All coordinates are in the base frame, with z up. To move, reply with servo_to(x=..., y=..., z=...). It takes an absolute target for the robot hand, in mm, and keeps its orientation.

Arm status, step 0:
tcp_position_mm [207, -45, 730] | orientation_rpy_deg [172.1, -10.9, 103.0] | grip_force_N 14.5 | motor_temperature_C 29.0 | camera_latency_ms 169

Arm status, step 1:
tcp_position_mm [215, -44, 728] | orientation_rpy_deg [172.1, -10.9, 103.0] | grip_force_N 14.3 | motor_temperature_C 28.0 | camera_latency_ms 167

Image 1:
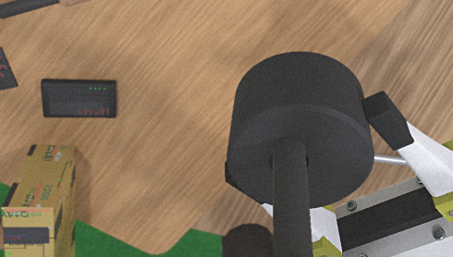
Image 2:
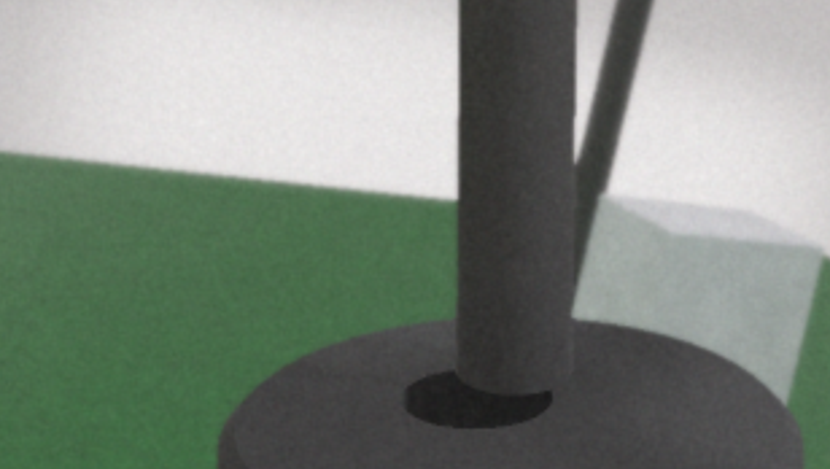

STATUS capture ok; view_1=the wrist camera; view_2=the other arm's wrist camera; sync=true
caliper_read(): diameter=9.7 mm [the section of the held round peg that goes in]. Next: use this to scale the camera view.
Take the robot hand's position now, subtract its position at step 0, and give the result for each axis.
[8, 1, -2]
